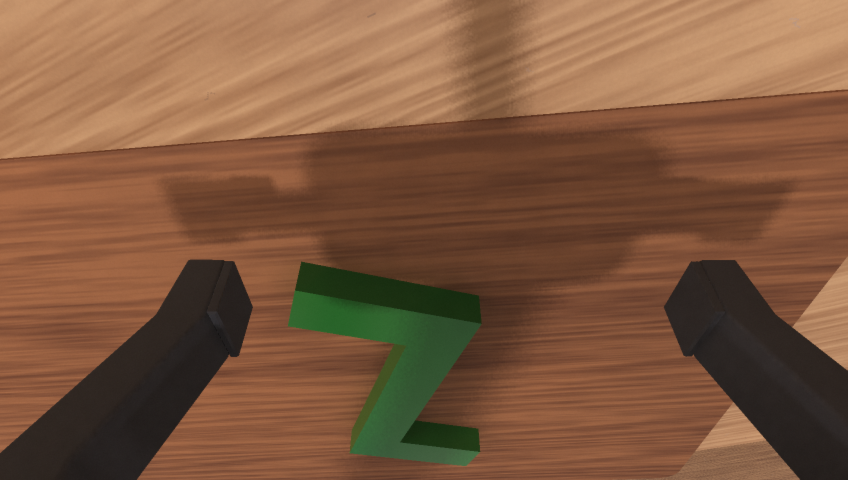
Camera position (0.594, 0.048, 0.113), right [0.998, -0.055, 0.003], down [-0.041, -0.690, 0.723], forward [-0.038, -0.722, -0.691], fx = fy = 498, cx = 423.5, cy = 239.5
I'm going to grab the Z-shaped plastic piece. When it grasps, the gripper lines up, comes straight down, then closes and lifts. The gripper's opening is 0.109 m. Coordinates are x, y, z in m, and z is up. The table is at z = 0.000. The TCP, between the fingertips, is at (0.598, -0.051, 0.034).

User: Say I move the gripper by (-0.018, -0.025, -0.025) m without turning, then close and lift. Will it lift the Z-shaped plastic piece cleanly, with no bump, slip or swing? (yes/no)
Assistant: no

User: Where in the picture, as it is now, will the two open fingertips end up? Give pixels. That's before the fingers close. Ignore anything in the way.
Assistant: (232, 273) and (567, 273)

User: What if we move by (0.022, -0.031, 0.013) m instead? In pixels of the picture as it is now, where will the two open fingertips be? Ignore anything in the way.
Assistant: (347, 386) and (737, 386)

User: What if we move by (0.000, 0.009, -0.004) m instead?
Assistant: (237, 247) and (681, 248)
